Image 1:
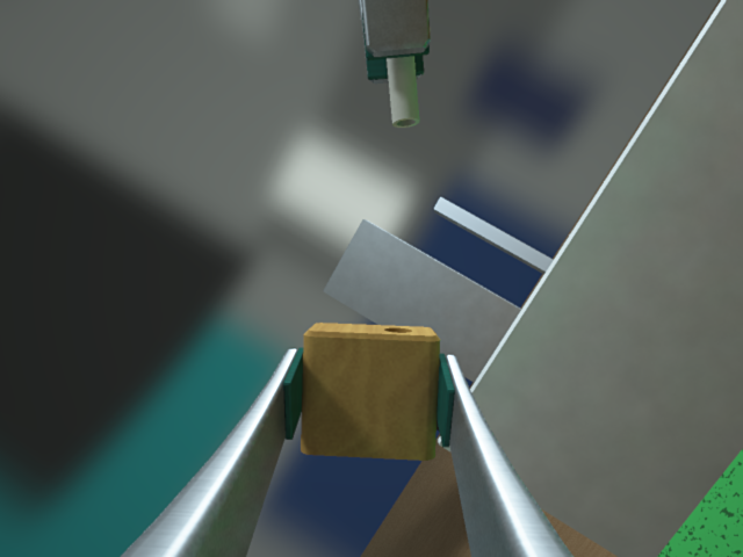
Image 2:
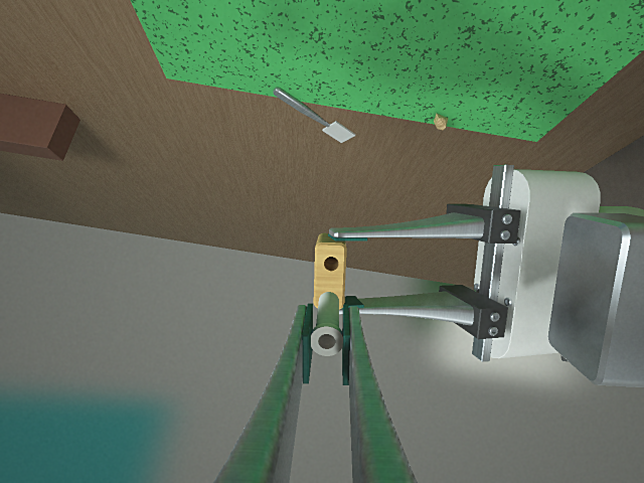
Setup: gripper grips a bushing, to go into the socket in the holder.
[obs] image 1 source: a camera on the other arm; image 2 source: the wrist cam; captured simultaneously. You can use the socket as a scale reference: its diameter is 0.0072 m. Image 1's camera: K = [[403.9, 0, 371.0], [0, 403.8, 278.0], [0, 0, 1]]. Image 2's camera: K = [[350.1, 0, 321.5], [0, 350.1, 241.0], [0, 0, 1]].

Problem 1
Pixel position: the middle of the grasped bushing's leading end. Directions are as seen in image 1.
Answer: [406, 122]
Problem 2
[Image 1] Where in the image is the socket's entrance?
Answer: [398, 330]
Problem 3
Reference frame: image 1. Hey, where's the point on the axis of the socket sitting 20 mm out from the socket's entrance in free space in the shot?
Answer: [401, 251]
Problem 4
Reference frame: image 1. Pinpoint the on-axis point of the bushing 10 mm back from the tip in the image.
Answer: [402, 82]
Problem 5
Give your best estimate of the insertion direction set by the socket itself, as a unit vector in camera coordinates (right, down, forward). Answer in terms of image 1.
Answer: [-0.04, 1.00, 0.05]
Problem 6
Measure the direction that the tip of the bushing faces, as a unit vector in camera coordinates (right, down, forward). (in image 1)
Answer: [0.09, 0.99, 0.04]
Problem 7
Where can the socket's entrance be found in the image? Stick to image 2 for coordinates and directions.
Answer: [331, 263]
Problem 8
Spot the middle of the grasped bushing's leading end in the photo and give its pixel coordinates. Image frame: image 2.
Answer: [328, 301]
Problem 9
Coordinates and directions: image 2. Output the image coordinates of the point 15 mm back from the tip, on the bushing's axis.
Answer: [327, 324]
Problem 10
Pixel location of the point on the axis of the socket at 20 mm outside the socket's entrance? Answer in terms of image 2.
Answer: [330, 275]
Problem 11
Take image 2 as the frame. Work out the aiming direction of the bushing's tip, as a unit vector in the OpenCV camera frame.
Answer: [0.04, -0.30, 0.95]
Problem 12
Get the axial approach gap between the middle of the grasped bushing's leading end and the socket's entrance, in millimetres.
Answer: 52 mm
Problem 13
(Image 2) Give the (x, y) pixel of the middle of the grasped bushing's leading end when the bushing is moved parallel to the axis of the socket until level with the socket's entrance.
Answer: [331, 264]
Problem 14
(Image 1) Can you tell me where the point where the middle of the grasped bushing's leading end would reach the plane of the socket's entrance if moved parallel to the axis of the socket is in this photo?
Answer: [397, 330]
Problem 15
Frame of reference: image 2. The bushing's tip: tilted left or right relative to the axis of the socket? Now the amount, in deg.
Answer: 0°
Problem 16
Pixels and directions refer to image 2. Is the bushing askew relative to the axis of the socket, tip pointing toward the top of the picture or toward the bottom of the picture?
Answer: Up
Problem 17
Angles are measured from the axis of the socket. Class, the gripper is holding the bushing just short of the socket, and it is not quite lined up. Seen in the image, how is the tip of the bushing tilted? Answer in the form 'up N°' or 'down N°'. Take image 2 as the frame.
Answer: up 7°
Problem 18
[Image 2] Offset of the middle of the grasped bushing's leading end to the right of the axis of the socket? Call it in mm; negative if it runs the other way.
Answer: 0
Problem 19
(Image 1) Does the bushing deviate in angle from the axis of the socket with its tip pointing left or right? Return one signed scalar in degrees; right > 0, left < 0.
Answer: 7
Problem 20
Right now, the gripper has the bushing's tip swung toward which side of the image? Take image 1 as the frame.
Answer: Right
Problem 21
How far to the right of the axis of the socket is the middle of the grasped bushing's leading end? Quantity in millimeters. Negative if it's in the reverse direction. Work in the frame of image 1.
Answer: 0
